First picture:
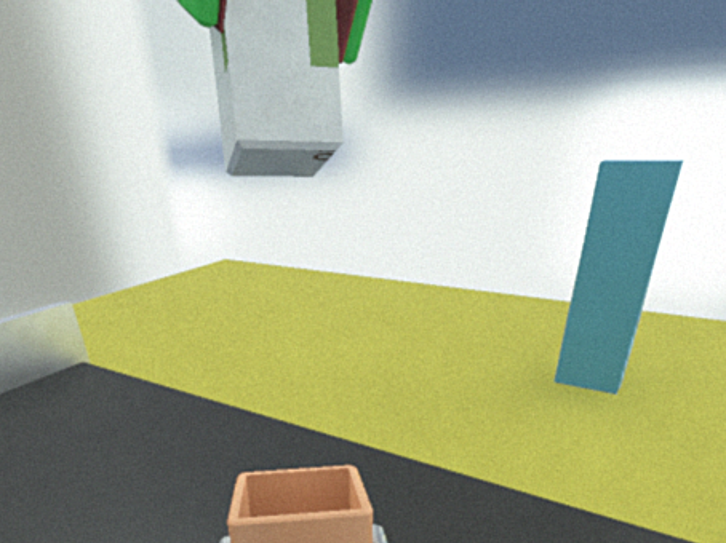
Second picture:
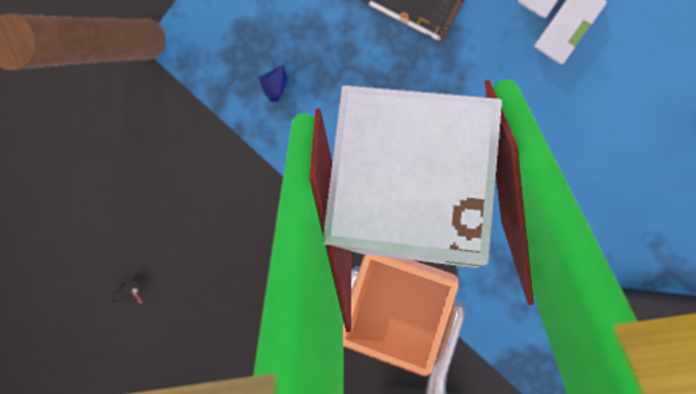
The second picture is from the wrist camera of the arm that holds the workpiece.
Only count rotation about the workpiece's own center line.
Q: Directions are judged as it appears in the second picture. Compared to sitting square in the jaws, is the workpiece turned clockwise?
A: yes
